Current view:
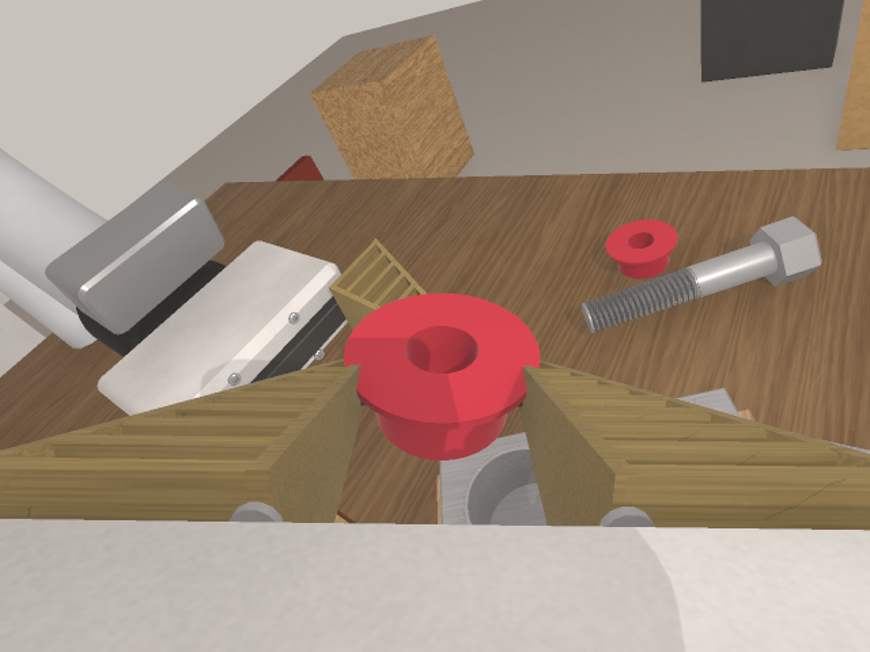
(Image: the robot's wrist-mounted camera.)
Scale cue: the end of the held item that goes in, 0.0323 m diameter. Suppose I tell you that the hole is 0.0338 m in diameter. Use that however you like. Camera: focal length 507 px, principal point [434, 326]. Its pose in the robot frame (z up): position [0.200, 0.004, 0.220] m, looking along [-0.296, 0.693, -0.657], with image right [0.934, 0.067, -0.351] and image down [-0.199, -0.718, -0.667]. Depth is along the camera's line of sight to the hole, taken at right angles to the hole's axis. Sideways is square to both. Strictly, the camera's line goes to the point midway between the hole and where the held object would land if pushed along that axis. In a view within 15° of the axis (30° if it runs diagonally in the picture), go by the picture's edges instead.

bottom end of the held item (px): [441, 406]
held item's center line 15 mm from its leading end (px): [441, 361]
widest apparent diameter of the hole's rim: 110 px
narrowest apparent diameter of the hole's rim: 104 px
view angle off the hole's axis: 28°
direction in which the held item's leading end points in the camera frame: [0.00, 0.78, 0.62]
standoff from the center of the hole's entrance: 0.0499 m
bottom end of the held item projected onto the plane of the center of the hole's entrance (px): [496, 496]
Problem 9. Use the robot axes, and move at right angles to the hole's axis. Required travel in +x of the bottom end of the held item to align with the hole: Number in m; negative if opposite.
0.0077
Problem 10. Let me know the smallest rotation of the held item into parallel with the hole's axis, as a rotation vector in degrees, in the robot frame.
[8, -20, 0]
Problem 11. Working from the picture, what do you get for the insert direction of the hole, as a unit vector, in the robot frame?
[0.00, 0.00, -1.00]
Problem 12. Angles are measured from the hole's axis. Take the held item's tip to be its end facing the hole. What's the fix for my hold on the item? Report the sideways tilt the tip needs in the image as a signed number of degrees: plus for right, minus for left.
21°
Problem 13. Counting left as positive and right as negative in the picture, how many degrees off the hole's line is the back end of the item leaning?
-21°
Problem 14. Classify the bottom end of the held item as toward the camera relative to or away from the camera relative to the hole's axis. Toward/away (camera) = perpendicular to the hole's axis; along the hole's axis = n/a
away
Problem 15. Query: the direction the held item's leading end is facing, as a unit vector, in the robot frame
[-0.34, -0.13, -0.93]
